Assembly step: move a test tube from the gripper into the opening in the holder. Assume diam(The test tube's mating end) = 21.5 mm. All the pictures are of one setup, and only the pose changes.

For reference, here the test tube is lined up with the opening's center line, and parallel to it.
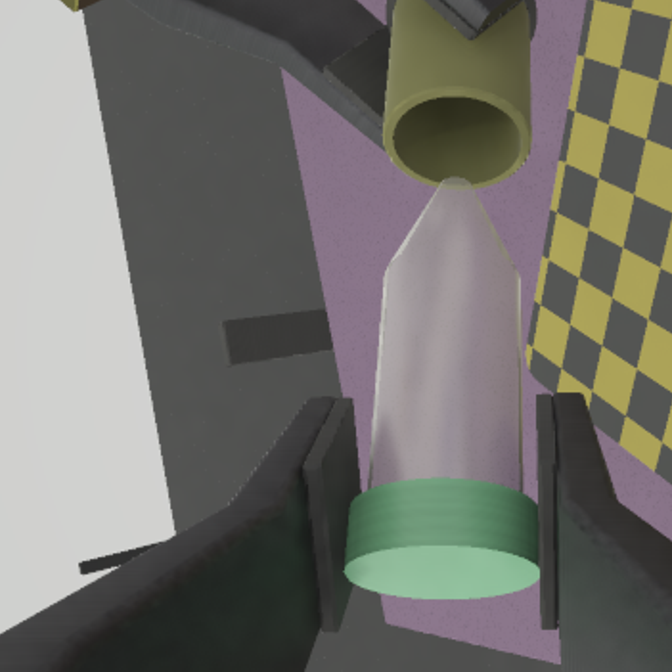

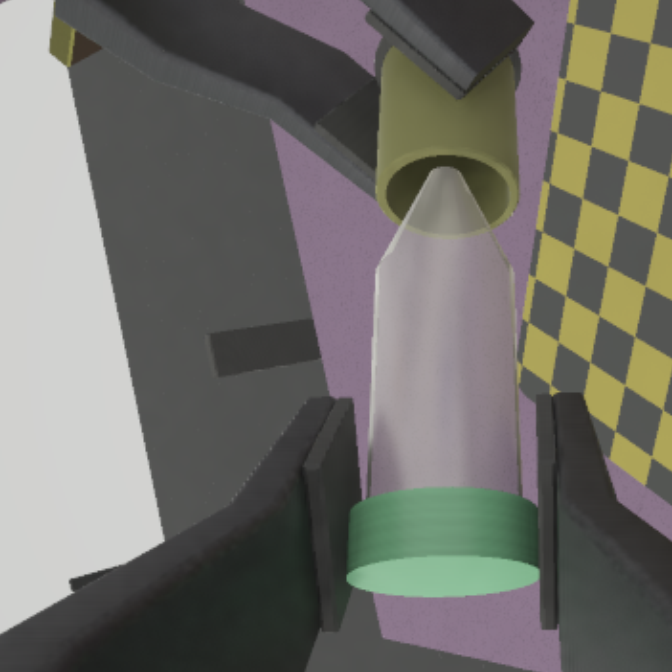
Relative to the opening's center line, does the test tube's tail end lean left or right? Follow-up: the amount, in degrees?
0°

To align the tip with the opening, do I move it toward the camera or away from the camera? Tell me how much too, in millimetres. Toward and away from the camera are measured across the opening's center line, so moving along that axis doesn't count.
Away, 12.1 mm

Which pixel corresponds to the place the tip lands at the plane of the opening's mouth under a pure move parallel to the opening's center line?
(445, 151)

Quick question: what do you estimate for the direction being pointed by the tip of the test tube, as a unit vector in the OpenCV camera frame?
[-0.04, -0.89, 0.45]

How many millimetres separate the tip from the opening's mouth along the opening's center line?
5.6 mm

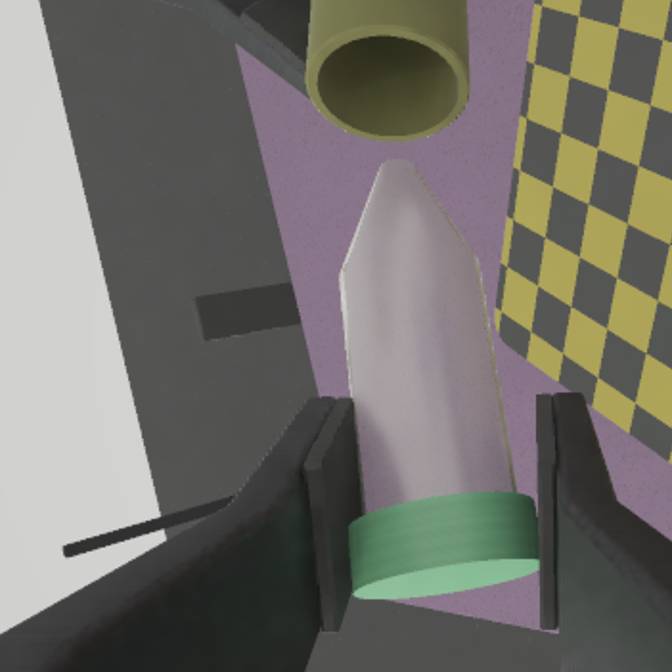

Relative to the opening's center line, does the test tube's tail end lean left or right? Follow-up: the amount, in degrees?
Right, 7°

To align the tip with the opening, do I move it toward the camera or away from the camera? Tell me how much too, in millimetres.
Toward, 7.1 mm

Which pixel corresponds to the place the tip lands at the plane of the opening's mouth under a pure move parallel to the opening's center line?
(397, 120)

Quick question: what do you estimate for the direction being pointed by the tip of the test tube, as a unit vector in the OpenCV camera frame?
[-0.16, -0.91, 0.37]

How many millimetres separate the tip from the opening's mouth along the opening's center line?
10.0 mm

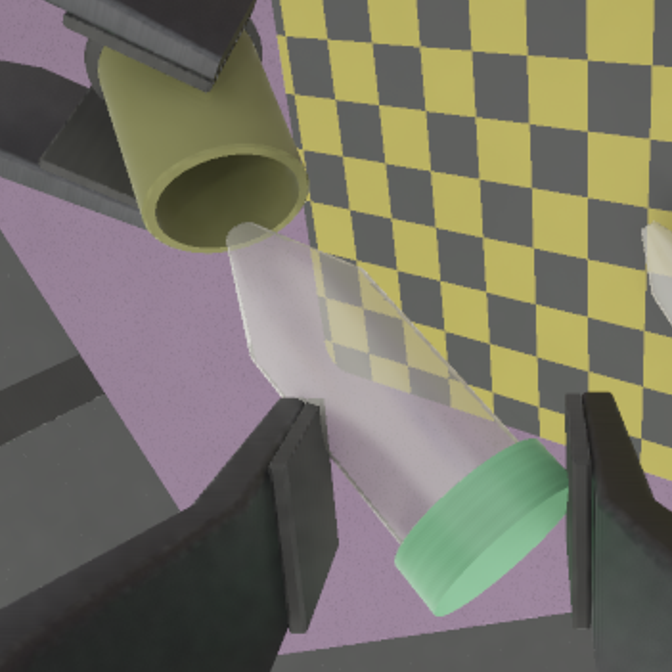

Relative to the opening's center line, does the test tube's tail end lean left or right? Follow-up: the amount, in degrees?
Right, 17°

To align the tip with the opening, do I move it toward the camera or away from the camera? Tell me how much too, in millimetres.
Toward, 2.9 mm

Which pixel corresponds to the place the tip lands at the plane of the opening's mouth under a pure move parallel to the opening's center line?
(233, 214)

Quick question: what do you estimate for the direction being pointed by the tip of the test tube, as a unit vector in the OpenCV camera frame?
[-0.65, -0.69, 0.32]

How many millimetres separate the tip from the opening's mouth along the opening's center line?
4.3 mm

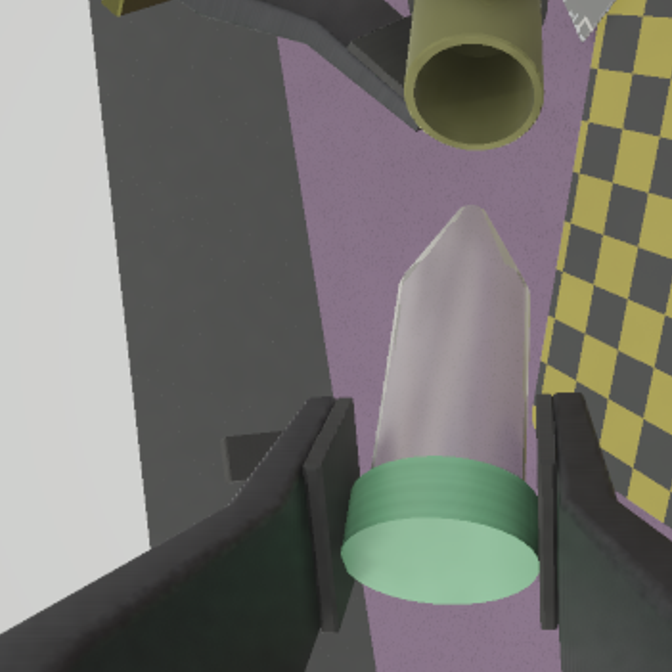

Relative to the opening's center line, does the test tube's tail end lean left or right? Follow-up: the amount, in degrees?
Left, 2°

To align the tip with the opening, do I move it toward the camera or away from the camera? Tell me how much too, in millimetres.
Toward, 8.0 mm

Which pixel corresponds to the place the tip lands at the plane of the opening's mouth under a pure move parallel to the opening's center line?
(475, 131)

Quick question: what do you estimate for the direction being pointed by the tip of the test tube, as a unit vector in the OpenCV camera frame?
[0.03, -0.78, 0.63]

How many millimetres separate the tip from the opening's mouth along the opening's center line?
23.4 mm

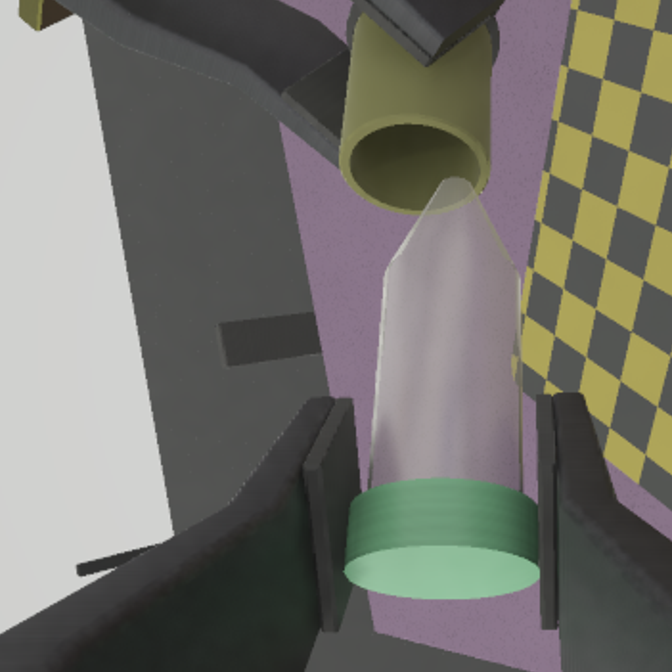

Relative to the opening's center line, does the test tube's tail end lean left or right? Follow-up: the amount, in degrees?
0°

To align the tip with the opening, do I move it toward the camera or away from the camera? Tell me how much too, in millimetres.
Away, 1.6 mm

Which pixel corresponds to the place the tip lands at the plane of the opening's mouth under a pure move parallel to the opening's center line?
(456, 166)

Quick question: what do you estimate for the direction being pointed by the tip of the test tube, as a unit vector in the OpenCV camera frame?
[-0.01, -0.87, 0.50]

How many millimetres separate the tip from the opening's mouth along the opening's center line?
4.6 mm

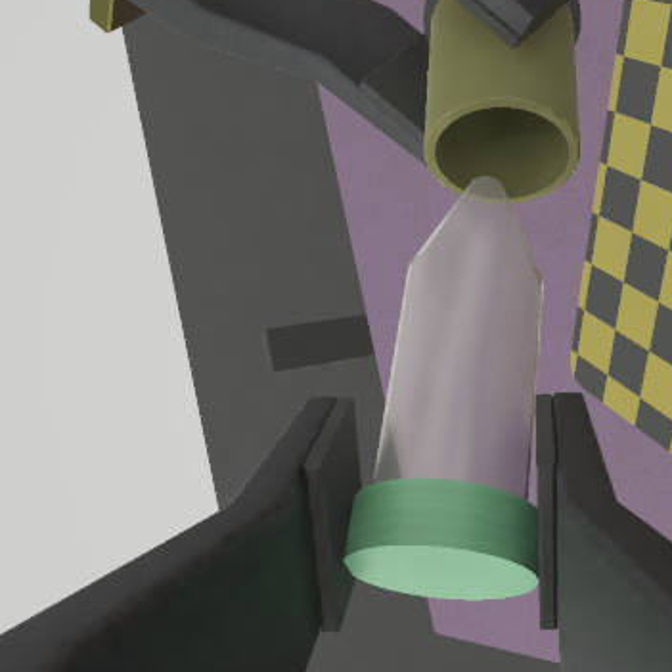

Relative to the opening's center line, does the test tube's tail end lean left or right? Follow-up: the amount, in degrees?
Left, 5°

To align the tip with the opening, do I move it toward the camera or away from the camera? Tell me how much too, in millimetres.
Toward, 4.2 mm

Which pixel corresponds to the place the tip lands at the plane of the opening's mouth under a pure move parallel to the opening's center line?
(486, 172)

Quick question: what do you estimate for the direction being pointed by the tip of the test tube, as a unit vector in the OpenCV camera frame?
[0.07, -0.87, 0.49]

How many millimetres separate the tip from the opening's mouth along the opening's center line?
3.1 mm

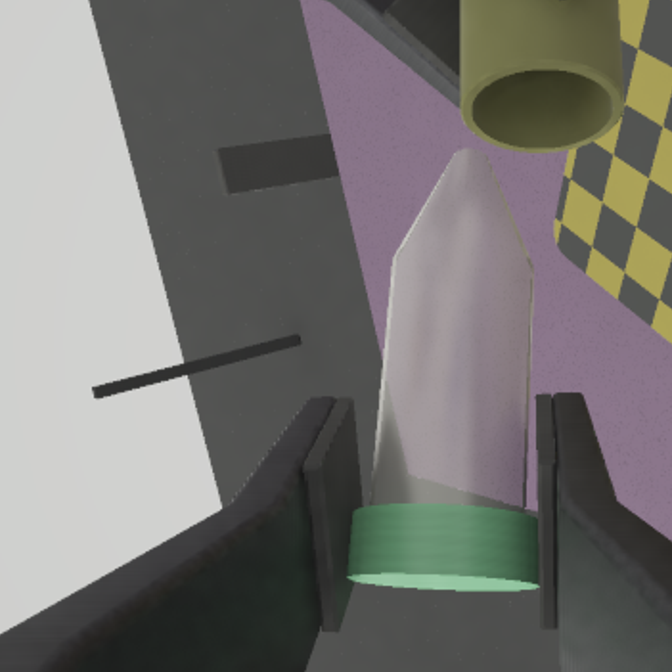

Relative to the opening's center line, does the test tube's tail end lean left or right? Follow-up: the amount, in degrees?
Left, 3°

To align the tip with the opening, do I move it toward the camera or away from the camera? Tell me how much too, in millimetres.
Toward, 3.4 mm

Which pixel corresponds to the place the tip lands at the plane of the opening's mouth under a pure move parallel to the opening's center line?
(470, 124)

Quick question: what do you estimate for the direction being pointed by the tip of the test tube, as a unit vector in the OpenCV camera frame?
[0.04, -0.94, 0.33]

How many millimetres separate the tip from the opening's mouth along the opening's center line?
6.1 mm
